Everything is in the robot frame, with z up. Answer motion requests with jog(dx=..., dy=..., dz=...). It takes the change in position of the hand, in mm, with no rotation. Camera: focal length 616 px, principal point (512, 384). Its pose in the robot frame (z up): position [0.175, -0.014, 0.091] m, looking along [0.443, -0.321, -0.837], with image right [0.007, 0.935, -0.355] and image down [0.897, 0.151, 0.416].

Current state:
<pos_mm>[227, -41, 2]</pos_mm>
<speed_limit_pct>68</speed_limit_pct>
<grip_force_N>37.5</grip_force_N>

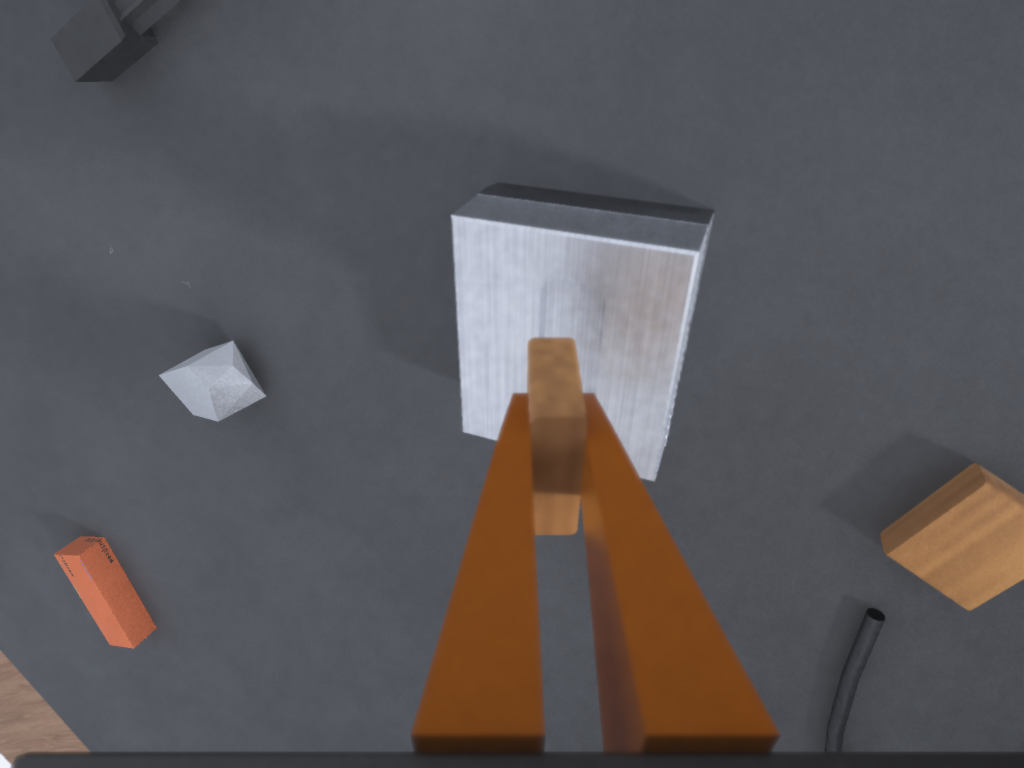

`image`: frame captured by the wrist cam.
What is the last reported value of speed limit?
68%
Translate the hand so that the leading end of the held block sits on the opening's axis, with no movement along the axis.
jog(dx=1, dy=-2, dz=0)
